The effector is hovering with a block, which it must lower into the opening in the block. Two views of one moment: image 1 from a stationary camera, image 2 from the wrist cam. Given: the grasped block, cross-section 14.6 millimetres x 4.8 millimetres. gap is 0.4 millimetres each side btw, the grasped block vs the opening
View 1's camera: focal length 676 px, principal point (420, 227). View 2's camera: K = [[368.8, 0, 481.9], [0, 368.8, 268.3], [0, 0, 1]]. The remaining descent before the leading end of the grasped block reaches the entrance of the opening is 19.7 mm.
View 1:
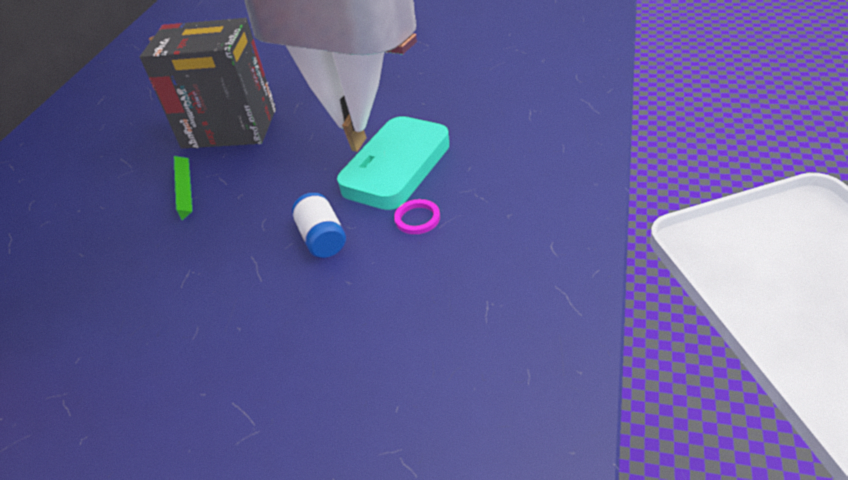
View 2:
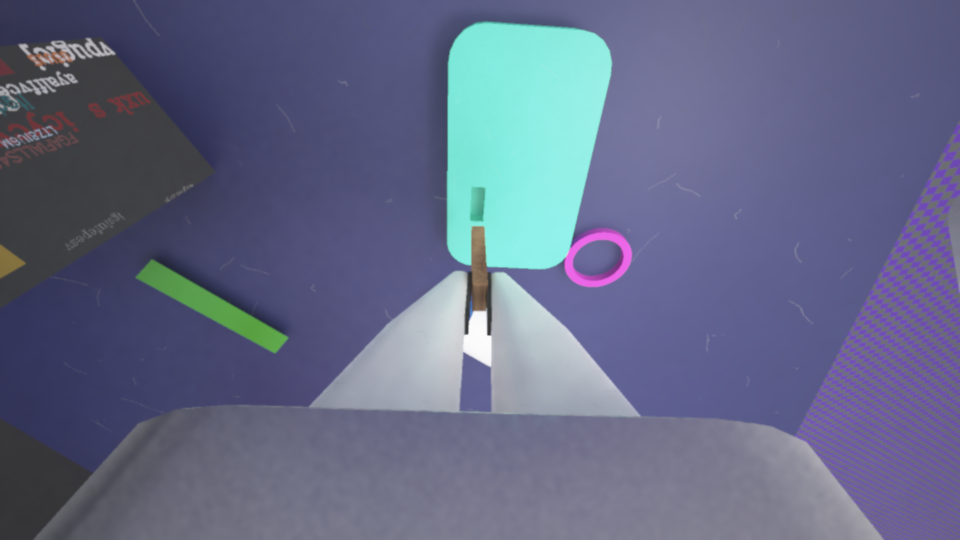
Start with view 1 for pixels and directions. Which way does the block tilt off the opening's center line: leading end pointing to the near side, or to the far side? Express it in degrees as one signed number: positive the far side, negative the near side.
11
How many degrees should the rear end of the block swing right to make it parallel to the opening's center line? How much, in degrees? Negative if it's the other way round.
5
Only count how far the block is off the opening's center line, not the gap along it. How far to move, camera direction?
4.0 mm away from the camera.
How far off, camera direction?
4.0 mm too close to the camera.
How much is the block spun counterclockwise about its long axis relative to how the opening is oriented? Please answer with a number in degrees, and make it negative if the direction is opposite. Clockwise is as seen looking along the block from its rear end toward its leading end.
2
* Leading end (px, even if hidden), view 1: (359, 144)
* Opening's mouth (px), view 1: (367, 161)
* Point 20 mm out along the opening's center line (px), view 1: (362, 140)
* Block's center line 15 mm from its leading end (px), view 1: (354, 130)
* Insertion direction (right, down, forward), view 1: [0.12, 0.73, 0.68]
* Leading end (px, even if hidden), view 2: (477, 239)
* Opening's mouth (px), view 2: (477, 204)
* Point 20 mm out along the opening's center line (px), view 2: (476, 228)
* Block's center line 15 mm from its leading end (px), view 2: (478, 269)
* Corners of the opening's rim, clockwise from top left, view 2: (471, 186), (485, 187), (483, 221), (469, 221)
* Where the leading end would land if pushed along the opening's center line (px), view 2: (477, 215)
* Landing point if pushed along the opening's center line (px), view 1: (364, 165)
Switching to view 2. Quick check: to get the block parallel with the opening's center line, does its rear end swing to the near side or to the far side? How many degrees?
Near side, 12°
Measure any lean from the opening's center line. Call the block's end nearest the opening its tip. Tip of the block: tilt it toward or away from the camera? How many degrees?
Away, 12°
